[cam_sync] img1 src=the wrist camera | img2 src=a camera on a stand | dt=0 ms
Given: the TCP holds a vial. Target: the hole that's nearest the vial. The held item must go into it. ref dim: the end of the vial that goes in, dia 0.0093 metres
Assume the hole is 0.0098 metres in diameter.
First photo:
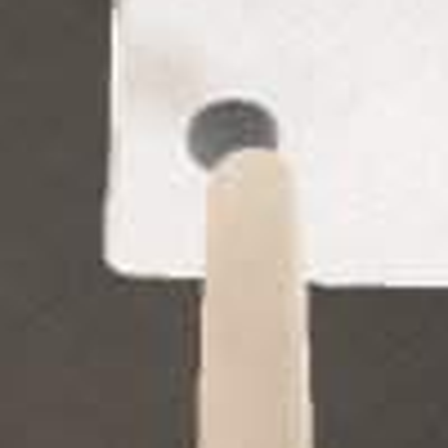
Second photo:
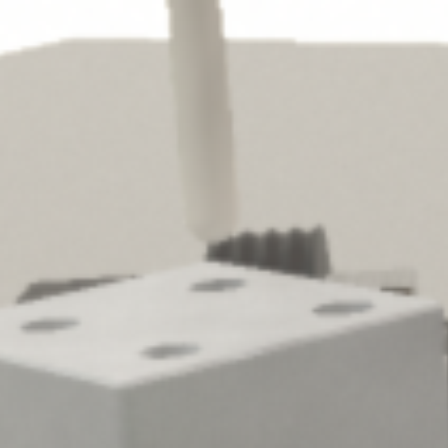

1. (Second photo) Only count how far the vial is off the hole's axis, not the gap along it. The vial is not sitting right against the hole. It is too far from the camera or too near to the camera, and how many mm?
Too near to the camera, by 2.7 mm.
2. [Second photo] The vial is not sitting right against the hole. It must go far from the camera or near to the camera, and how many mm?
Far from the camera, by 2.7 mm.
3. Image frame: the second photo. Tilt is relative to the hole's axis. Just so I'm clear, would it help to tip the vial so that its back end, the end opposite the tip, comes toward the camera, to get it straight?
Yes
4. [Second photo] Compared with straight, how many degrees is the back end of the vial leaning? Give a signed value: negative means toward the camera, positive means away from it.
+3.8°
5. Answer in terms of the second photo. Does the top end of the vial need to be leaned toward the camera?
Yes
